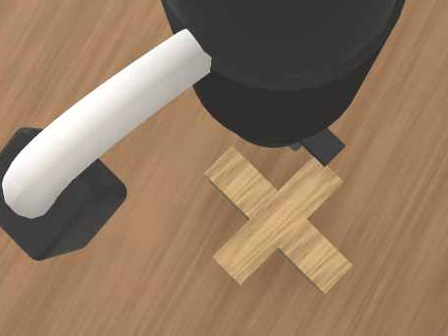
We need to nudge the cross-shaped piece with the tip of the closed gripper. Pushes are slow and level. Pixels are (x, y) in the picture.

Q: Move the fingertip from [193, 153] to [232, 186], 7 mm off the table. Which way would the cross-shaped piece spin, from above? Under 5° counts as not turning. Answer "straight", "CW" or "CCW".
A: straight
